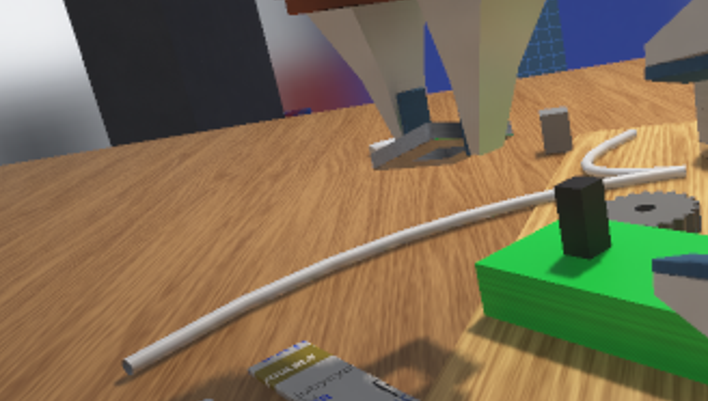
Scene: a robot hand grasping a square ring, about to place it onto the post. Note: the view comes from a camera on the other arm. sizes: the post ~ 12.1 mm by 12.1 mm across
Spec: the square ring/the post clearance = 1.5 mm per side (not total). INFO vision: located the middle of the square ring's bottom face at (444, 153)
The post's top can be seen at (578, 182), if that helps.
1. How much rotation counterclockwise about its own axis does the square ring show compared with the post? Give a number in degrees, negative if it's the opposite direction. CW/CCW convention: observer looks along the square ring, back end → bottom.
1
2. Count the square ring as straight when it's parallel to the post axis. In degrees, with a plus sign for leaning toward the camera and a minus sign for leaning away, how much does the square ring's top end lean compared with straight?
-24°
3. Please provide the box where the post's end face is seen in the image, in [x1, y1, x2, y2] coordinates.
[553, 175, 603, 189]
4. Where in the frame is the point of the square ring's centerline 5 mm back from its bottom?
(440, 139)
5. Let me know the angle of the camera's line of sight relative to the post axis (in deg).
73
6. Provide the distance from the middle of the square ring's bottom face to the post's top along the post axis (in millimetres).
16
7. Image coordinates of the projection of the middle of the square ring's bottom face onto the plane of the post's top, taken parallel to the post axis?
(452, 199)
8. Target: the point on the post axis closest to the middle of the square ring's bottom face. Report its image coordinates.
(571, 135)
